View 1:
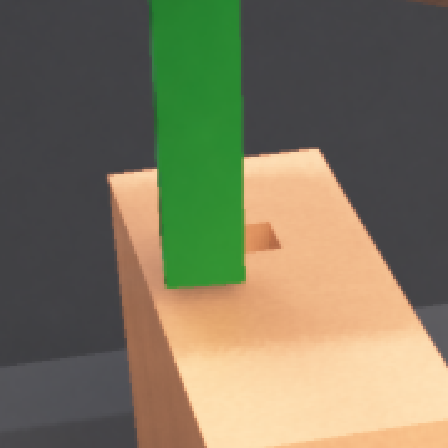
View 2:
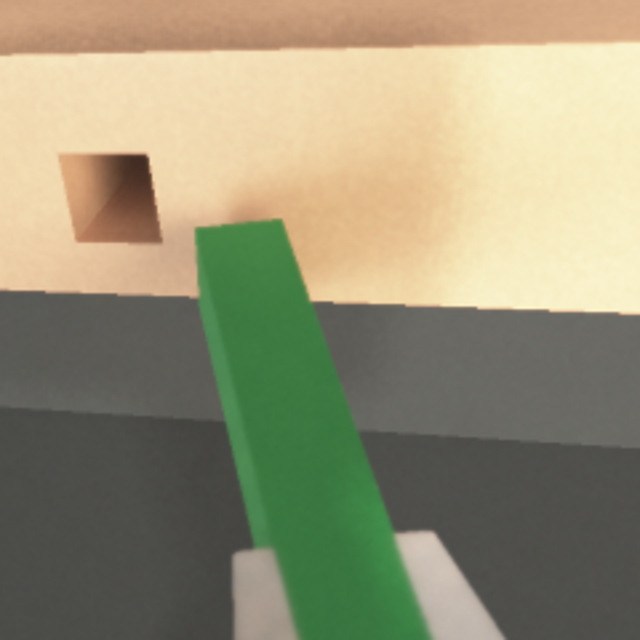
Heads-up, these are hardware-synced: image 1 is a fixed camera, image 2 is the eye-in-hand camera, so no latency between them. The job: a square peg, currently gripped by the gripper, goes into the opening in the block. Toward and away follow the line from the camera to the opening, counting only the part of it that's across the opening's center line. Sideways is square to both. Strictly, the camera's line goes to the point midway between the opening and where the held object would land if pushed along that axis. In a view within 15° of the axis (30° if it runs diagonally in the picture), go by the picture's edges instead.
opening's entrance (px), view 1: (232, 240)
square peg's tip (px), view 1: (202, 261)
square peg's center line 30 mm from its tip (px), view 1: (195, 43)
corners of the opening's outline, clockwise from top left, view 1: (183, 233), (268, 221), (282, 248), (195, 260)
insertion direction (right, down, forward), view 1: [0.04, 0.95, 0.32]
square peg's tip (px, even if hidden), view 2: (239, 261)
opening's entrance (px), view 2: (110, 198)
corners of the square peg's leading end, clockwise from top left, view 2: (198, 229), (276, 221), (278, 292), (203, 300)
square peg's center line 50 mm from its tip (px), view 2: (330, 576)
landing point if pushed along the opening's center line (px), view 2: (248, 247)
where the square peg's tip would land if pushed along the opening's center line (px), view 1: (205, 287)
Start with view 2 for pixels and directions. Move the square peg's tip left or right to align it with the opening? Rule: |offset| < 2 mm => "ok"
left
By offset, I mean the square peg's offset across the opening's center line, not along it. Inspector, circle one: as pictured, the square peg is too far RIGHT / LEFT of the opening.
Right
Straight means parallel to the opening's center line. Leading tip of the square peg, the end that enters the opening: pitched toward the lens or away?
Away
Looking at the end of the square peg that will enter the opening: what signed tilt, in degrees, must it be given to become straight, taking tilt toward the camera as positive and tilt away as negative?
17°
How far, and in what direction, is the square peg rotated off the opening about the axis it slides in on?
5 degrees clockwise
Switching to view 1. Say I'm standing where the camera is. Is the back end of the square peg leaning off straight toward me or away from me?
Toward
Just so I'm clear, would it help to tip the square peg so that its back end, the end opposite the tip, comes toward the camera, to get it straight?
No
